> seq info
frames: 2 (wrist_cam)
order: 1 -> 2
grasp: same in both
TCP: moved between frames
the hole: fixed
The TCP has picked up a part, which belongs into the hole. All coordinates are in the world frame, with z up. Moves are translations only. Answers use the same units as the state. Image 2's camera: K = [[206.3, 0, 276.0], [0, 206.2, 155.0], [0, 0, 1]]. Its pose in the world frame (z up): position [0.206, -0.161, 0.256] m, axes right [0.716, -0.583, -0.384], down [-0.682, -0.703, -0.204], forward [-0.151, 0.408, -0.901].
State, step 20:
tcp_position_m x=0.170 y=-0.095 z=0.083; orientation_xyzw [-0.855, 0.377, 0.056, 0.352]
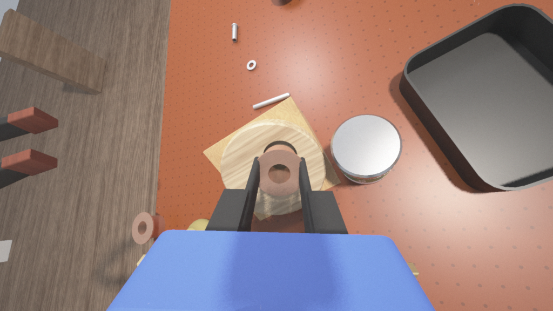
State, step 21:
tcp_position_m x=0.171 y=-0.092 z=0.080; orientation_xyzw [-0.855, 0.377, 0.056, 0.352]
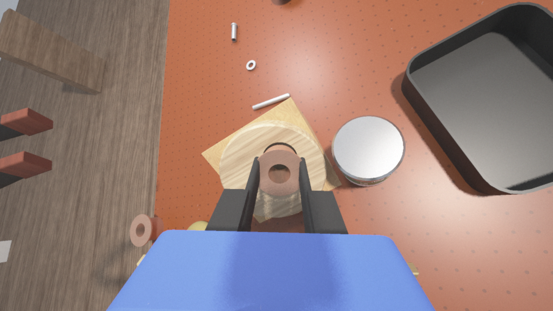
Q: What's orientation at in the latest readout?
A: [-0.855, 0.377, 0.056, 0.352]
